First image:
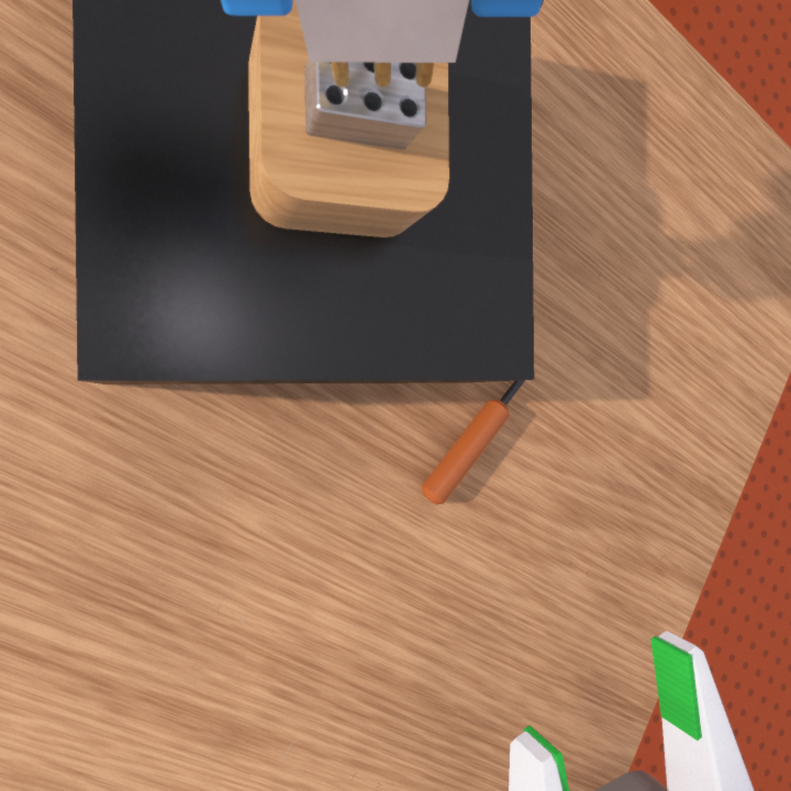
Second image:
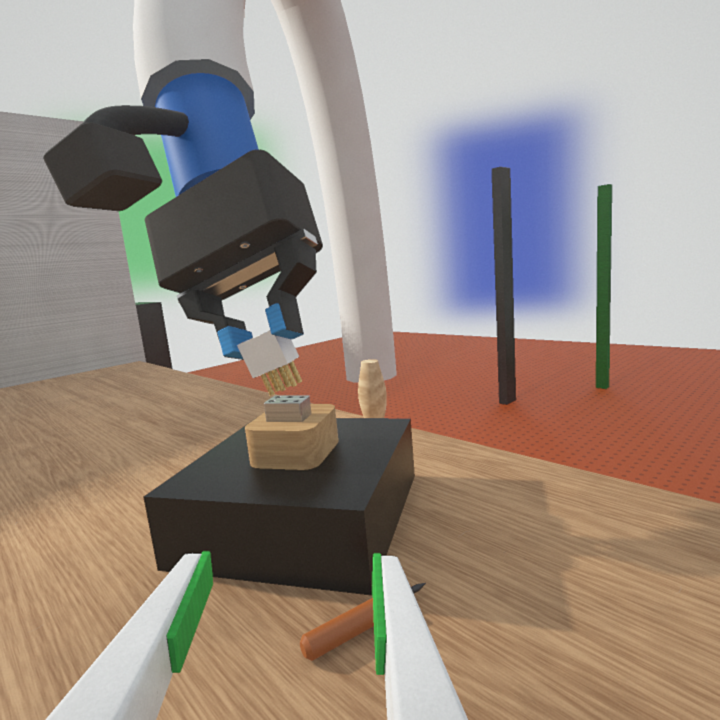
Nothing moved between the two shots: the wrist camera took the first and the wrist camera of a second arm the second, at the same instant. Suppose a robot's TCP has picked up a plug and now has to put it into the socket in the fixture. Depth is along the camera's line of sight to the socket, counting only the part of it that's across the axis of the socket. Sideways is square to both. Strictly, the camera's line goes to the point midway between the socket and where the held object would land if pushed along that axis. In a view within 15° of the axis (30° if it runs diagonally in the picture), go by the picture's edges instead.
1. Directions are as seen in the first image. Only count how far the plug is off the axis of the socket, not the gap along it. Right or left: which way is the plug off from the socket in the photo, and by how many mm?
Left, 0.7 mm

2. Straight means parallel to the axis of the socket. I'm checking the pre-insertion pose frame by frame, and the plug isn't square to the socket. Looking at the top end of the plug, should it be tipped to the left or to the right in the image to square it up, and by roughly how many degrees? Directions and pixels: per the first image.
To the right, about 16°

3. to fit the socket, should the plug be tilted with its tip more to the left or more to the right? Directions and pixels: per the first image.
left

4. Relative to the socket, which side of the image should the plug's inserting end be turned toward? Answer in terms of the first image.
Left

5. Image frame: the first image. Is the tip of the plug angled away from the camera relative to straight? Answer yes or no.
yes

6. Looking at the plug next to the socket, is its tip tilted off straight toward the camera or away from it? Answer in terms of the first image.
Its tip is tilted off away from the camera.

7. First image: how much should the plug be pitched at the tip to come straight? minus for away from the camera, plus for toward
+11°

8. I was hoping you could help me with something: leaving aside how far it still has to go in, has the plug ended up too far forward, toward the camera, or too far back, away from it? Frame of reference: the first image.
back

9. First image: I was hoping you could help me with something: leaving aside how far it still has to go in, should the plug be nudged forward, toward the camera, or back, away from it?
forward

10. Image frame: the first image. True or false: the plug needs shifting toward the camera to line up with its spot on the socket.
True
